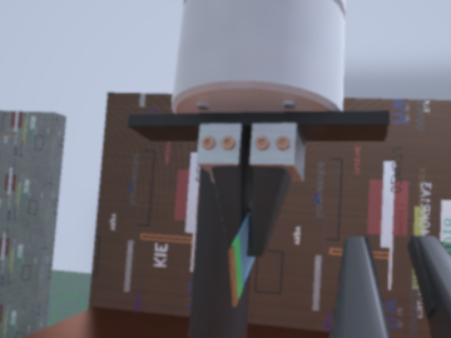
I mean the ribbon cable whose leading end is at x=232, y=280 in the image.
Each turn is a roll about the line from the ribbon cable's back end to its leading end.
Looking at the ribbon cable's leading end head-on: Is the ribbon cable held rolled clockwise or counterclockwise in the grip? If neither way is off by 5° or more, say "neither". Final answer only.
neither
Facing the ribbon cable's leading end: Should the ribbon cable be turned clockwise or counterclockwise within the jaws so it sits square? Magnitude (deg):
2° counterclockwise
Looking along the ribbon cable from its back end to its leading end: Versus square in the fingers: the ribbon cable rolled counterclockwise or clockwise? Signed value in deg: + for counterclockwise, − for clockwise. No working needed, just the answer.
2
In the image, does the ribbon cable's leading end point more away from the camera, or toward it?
Toward
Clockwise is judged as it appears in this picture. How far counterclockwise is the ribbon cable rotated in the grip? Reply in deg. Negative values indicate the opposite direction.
-2
